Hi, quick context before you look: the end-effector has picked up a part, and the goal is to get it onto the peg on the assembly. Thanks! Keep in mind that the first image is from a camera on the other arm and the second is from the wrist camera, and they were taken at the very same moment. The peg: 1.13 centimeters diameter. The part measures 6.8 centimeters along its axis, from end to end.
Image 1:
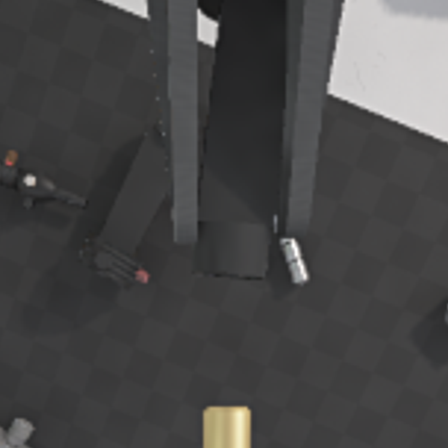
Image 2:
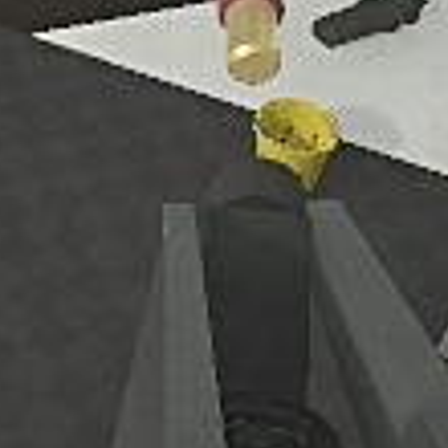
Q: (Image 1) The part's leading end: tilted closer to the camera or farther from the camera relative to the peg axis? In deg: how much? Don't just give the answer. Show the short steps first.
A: Leading end at x=227, y=276
50 mm back along its center line: x=252, y=37
If it were straight, that would be at x=230, y=54
The difference has a component of 19.7 px closer to the camera
At about 2.51 px/mm, that's 19.7 / 2.51 = 7.8 mm
Its back end leans asin(7.8 / 50) = 9° that way, so its leading end points farther from the camera
Answer: farther, 9 degrees
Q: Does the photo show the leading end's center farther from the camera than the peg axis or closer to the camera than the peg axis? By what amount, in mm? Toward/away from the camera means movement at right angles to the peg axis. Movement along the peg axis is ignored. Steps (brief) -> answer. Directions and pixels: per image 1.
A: Image 1: leading end at x=227, y=276, peg at x=226, y=406
Image 2: leading end at x=257, y=193, peg at x=254, y=68
Let g be the gap along the axis, d the offset away from image 1's camera, and s the offset to the right in image 1
s ≈ -0.1 mm
In image 1 it looks 31.0 mm out along the axis: 1.0 g - 0.01 d = 31.0
In image 2 it looks 23.3 mm out along the axis: 0.66 g + 0.73 d - 0.17 s = 23.3
Solving: g = 31.0 mm, d = 3.8 mm
Answer: farther, 3.8 mm
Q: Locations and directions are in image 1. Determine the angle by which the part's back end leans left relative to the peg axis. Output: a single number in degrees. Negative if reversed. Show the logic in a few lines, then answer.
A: Leading end at x=227, y=276
50 mm back along its center line: x=252, y=37
If it were straight, that would be at x=230, y=54
The difference has a component of 21.5 px right
At about 4.47 px/mm, that's 21.5 / 4.47 = 4.8 mm
Its back end leans asin(4.8 / 50) = 6° that way, so its leading end points left
Answer: -6
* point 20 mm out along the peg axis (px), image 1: x=227, y=321
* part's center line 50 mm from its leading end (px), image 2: x=249, y=415
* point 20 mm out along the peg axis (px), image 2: x=258, y=137
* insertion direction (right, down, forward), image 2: [0.03, -0.73, 0.68]
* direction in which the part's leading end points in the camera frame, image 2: [0.11, -0.61, 0.79]
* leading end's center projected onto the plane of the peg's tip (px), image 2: x=251, y=82
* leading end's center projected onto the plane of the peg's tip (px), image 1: x=226, y=406
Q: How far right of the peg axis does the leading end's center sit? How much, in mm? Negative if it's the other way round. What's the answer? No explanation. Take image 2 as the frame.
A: -0.7
